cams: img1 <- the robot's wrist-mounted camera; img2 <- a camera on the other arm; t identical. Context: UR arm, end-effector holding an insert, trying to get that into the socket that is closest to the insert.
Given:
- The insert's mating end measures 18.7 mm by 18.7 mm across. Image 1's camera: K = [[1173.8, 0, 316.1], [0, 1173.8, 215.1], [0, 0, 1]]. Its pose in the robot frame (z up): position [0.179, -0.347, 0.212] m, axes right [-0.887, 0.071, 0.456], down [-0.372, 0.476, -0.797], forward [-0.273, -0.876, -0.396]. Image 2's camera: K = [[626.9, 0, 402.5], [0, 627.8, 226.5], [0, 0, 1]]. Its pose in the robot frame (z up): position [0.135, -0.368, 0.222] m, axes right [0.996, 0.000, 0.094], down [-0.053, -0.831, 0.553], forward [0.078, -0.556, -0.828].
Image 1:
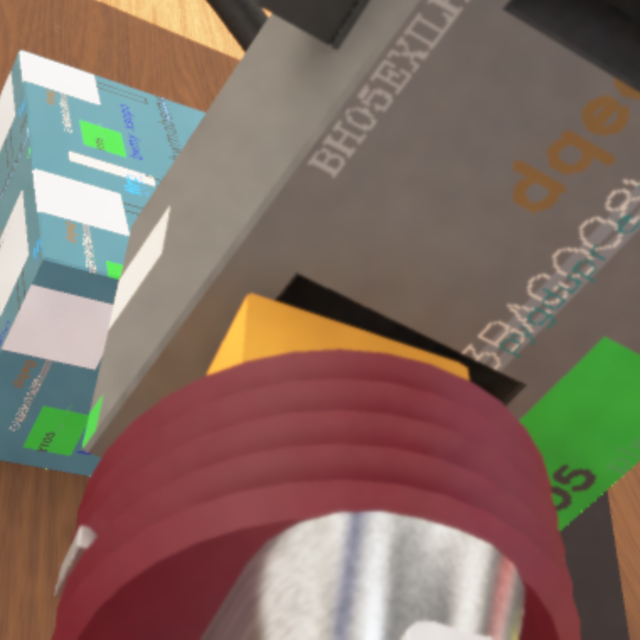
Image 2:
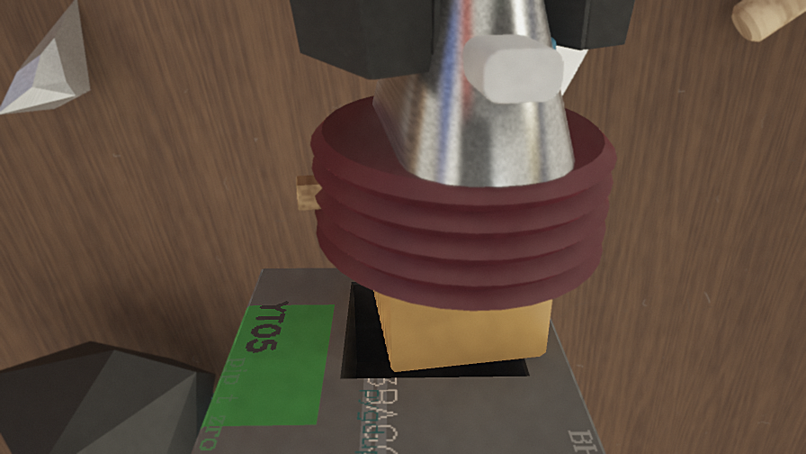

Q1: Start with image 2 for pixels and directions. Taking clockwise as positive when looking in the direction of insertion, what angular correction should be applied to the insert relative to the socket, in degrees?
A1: 8°

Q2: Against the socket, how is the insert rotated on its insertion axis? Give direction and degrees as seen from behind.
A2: Anticlockwise 8°

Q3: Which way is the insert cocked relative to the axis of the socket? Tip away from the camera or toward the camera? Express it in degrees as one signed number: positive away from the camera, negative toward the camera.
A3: 1

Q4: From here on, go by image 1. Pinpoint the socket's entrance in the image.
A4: (340, 415)

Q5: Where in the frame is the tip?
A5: (312, 404)

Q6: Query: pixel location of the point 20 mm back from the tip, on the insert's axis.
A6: (310, 610)

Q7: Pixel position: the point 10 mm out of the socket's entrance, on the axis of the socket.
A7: (342, 509)

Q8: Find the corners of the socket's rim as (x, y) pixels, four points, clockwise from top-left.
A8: (297, 276), (521, 385), (376, 531), (167, 443)

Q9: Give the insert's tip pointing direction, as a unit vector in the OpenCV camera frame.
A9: [0.00, -0.57, 0.82]

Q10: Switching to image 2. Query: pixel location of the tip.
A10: (451, 321)

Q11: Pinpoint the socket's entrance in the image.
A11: (430, 323)

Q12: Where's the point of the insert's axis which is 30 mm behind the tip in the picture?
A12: (460, 95)

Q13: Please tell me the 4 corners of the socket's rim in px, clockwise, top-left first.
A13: (353, 282), (498, 281), (526, 374), (343, 376)

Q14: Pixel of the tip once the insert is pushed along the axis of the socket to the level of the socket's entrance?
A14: (451, 323)

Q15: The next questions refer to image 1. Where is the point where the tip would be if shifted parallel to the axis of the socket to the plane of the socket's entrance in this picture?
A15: (312, 402)

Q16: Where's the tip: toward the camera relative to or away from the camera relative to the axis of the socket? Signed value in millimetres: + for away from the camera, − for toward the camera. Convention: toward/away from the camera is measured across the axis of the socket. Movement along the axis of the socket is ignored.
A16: -1.5

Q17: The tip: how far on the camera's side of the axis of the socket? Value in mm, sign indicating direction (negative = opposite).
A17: 1.5
